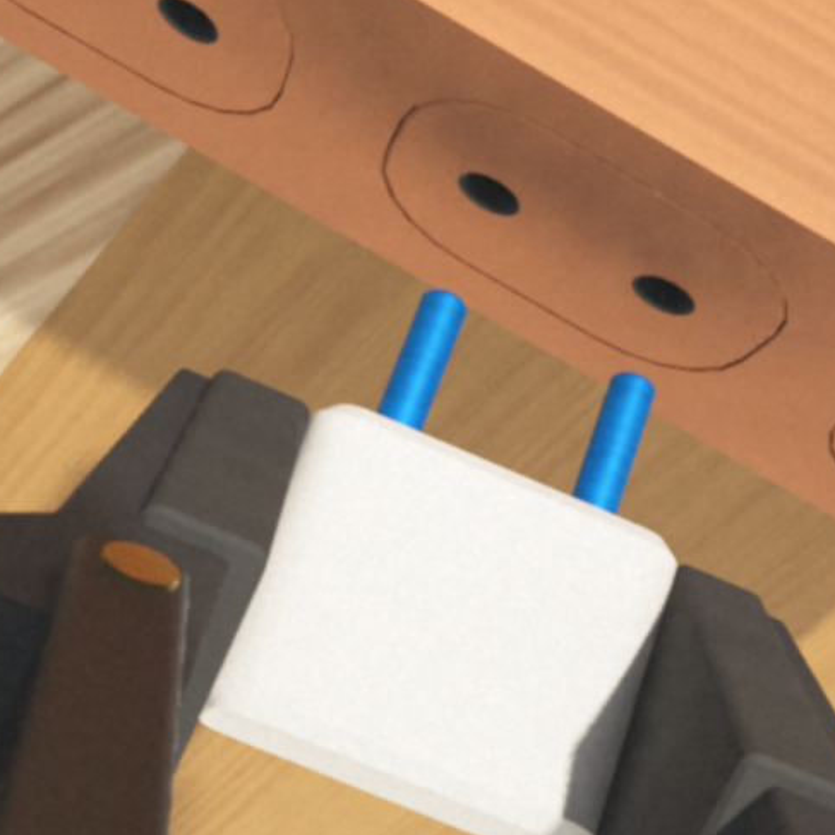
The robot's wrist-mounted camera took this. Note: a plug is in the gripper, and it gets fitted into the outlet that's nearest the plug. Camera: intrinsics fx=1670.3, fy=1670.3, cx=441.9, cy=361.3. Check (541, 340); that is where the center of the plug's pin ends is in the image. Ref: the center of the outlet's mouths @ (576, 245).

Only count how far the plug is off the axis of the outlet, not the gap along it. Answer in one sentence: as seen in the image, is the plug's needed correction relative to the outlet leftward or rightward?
Its needed correction is leftward.

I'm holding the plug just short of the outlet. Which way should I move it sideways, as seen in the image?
Left.

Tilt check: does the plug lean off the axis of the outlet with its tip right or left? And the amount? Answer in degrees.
left, 7°

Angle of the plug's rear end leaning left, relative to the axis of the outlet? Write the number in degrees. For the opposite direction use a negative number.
-7

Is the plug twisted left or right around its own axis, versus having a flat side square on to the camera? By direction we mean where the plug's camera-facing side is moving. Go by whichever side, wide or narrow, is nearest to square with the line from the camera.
right

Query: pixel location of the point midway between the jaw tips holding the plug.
(442, 597)

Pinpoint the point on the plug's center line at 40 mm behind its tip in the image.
(392, 755)

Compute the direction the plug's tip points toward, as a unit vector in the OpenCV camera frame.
[0.33, -0.86, 0.39]

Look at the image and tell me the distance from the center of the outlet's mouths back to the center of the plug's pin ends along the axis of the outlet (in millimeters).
10.2 mm

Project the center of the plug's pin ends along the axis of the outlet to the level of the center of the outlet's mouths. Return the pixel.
(587, 251)
